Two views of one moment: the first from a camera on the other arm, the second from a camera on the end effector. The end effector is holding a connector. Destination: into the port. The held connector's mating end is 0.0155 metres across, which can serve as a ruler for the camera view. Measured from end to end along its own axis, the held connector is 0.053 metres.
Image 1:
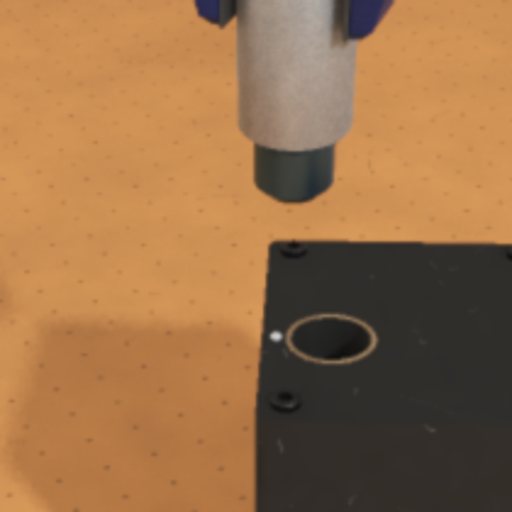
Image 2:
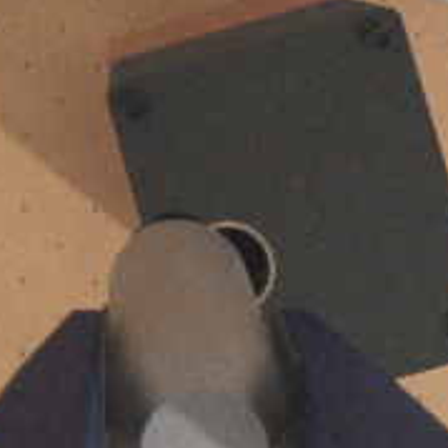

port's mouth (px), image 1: x=331, y=338
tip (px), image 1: x=293, y=188
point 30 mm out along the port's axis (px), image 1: x=337, y=196
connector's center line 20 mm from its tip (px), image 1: x=295, y=90
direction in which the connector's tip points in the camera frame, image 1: [0.03, 0.69, 0.72]
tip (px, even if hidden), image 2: x=172, y=252
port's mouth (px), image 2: x=228, y=268
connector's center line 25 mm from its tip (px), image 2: x=183, y=325
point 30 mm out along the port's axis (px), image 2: x=248, y=333
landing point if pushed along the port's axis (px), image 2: x=166, y=210
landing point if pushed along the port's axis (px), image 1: x=290, y=301
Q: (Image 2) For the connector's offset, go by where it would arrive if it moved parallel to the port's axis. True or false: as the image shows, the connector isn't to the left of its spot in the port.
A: False
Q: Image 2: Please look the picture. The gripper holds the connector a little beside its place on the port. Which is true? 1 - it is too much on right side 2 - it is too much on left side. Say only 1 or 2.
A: 2
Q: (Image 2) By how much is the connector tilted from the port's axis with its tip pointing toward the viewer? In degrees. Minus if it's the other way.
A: 5
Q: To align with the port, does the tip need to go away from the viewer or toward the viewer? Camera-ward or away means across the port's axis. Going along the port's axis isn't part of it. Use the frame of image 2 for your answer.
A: away
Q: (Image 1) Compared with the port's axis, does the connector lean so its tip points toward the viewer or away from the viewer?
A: away
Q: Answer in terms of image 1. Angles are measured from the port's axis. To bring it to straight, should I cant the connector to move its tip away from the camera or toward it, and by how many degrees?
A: Tip toward the camera, 5°
